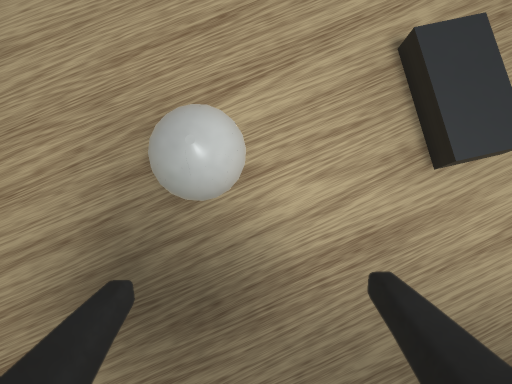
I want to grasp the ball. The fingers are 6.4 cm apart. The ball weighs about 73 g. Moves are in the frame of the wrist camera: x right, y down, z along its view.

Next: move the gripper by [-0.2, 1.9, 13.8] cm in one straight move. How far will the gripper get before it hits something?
All the way
